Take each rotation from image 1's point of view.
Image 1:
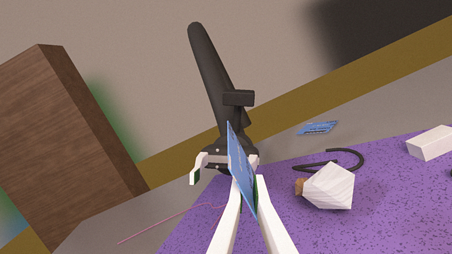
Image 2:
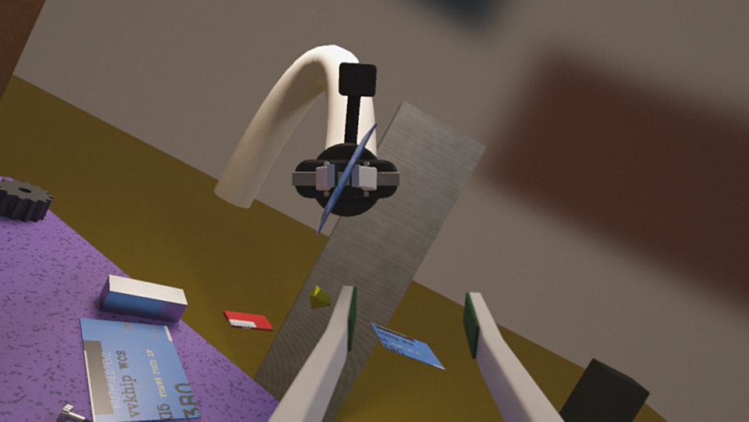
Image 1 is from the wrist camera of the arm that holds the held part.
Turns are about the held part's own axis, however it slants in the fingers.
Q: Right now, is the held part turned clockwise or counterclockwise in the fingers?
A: counterclockwise
